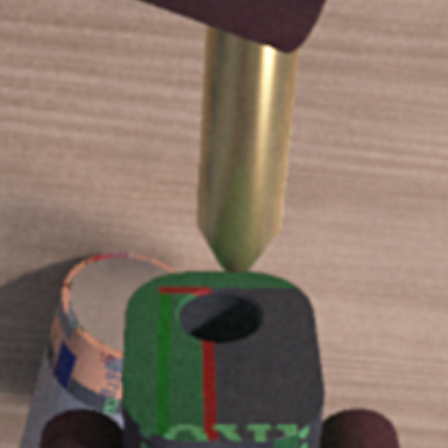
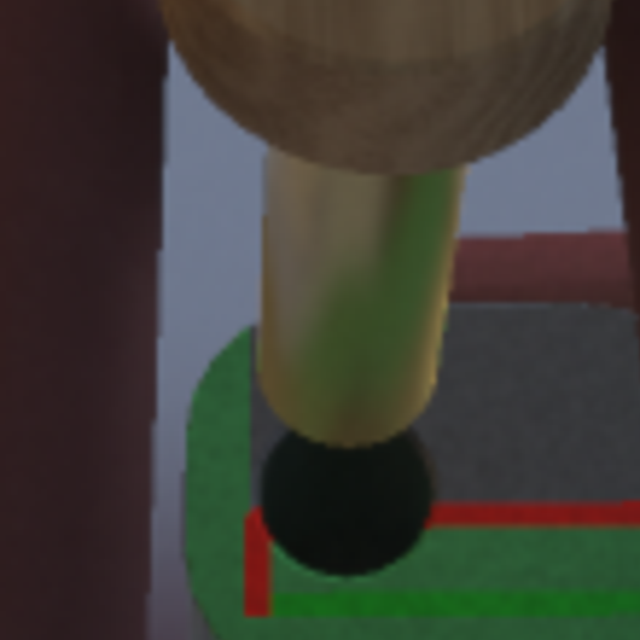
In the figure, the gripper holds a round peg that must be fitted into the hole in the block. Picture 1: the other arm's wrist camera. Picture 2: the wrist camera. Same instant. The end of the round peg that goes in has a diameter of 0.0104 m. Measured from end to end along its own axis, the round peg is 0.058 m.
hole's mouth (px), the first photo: (219, 314)
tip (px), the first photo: (235, 262)
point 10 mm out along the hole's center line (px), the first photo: (221, 251)
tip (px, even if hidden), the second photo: (342, 408)
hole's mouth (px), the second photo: (345, 490)
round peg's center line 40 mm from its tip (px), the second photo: (376, 64)
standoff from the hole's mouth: 8.1 mm
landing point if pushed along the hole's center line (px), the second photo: (340, 461)
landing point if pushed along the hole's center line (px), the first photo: (233, 313)
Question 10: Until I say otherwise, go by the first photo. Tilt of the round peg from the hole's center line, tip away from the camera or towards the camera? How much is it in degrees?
away, 1°
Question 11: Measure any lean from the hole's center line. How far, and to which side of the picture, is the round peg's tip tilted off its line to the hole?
2° to the left
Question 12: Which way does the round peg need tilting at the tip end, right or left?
Right
